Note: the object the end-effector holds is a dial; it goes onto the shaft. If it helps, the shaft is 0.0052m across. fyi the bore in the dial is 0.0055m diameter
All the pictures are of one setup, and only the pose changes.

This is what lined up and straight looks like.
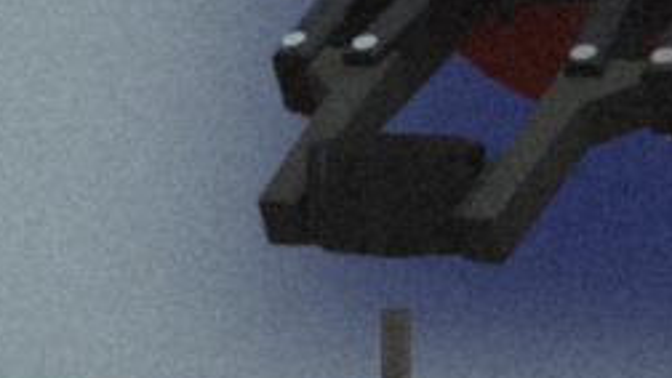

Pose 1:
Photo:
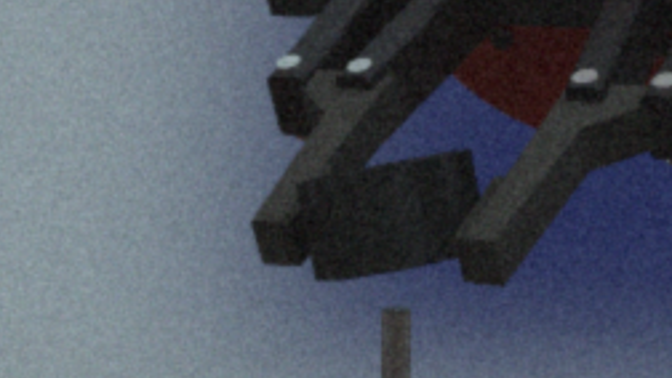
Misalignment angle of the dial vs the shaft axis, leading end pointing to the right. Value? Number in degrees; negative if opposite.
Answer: 12
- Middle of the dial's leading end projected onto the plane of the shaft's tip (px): [402, 308]
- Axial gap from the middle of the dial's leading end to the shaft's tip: 8 mm

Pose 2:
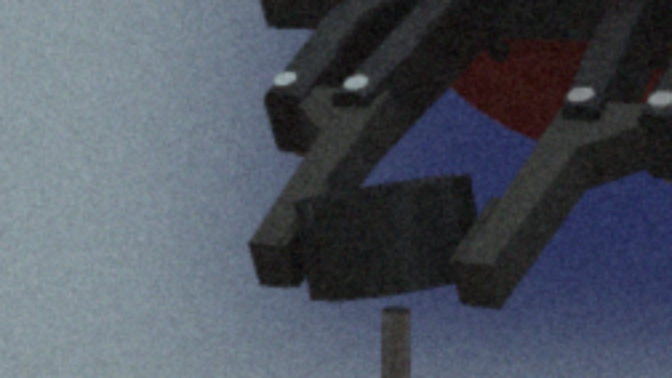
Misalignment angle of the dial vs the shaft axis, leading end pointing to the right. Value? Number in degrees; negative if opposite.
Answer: 9
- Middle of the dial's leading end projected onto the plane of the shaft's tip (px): [398, 310]
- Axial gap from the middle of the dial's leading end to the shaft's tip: 4 mm

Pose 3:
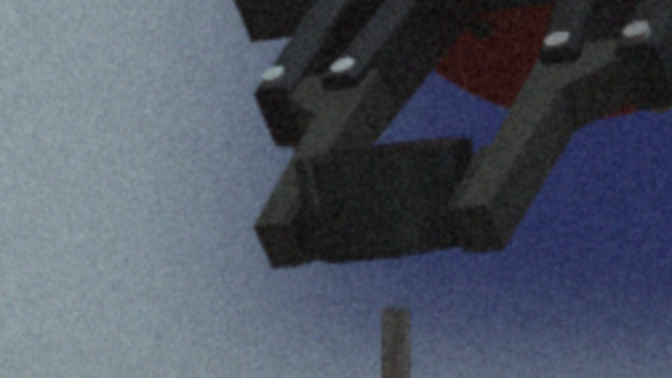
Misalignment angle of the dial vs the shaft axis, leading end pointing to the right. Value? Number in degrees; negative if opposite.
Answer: 8
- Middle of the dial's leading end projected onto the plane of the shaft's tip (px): [396, 308]
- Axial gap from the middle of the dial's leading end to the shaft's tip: 11 mm

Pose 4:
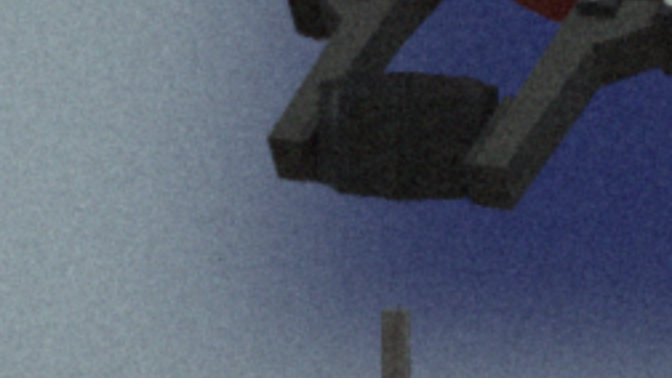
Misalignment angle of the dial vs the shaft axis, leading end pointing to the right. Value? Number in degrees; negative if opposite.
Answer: -2
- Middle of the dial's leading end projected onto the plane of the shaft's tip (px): [404, 304]
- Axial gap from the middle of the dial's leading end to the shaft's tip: 21 mm

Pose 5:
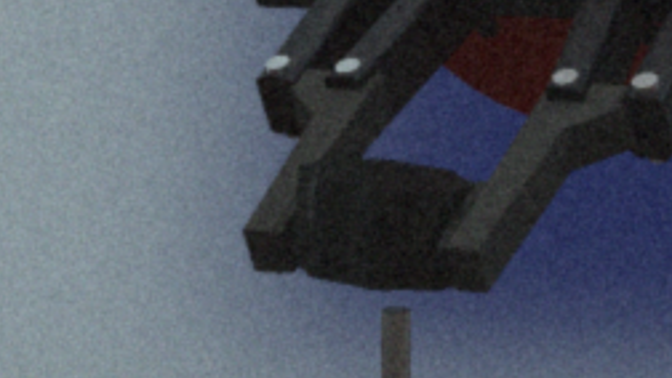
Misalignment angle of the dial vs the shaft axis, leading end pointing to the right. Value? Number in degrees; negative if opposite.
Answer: -6
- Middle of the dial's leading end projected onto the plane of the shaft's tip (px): [376, 302]
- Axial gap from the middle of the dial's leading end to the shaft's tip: 6 mm

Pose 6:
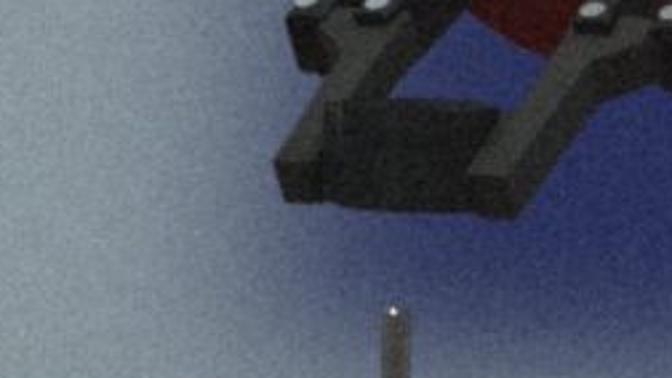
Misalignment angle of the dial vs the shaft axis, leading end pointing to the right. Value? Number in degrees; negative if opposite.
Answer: -1
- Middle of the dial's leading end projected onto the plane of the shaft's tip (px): [408, 299]
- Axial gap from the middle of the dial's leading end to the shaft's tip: 17 mm

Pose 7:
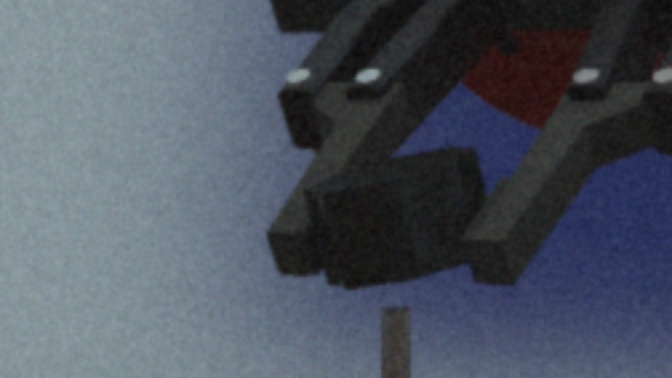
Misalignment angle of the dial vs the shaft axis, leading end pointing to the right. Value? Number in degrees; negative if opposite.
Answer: 14
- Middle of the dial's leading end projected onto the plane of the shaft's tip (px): [413, 301]
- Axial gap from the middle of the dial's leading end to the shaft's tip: 7 mm
